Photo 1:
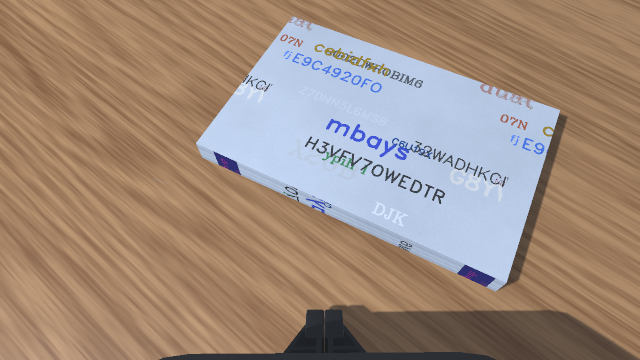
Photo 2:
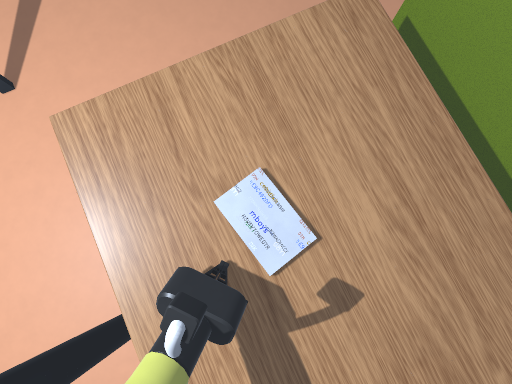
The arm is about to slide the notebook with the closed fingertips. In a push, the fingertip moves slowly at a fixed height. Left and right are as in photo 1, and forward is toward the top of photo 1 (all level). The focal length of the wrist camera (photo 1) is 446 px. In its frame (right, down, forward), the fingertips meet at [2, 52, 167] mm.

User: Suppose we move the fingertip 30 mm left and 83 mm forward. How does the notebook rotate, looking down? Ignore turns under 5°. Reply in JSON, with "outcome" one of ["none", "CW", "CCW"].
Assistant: {"outcome": "CW"}
